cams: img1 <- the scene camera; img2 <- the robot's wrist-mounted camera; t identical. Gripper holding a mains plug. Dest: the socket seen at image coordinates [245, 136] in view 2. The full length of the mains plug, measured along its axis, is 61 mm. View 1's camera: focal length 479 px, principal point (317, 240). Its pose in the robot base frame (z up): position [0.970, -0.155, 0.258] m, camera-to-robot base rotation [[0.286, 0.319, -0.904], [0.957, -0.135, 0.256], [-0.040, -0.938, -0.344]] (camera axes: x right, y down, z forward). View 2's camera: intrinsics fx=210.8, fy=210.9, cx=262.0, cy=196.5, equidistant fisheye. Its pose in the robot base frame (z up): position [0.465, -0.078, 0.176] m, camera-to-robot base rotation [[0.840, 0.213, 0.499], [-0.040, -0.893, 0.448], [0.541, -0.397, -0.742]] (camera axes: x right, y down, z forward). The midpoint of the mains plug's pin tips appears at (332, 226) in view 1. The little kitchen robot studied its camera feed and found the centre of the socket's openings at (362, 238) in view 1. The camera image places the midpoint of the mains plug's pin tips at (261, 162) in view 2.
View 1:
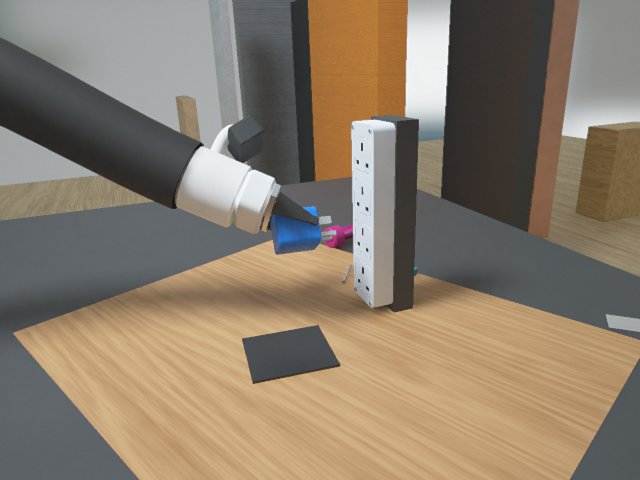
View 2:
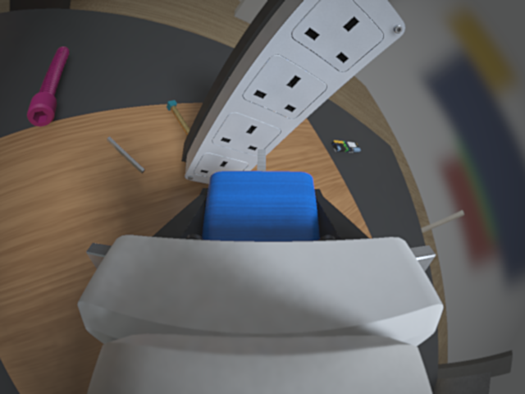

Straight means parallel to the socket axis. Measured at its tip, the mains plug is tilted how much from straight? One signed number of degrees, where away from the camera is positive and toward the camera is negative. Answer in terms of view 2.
+3°
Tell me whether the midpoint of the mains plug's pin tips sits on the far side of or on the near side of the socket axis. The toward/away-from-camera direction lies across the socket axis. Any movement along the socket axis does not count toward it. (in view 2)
Near side
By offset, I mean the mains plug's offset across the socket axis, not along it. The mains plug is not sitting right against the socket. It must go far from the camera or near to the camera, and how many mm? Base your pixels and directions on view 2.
Far from the camera, by 16.1 mm.
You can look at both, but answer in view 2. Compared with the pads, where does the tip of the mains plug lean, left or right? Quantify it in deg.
0 degrees
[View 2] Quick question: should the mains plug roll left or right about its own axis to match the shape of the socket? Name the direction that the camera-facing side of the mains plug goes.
Right
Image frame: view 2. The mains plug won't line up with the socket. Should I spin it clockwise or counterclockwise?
Spin it 32° clockwise.
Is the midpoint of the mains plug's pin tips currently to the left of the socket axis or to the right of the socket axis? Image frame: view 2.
Right
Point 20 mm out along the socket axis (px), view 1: (345, 241)
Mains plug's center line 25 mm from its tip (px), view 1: (308, 229)
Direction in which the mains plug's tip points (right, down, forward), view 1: [0.97, -0.12, 0.21]
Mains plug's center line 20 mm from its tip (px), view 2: (261, 195)
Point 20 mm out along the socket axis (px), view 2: (247, 159)
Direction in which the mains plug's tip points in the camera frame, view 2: [0.01, -0.88, 0.47]
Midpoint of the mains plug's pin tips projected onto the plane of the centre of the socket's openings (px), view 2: (256, 118)
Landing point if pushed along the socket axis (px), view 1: (361, 222)
